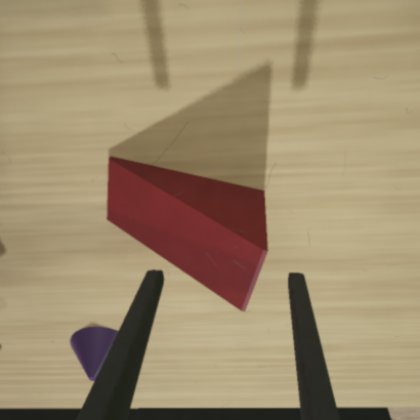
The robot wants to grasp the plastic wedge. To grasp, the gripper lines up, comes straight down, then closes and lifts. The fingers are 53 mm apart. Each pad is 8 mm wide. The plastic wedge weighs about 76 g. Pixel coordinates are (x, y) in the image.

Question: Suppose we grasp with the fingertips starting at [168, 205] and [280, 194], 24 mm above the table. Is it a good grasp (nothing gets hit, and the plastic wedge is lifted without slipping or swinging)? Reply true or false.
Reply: false
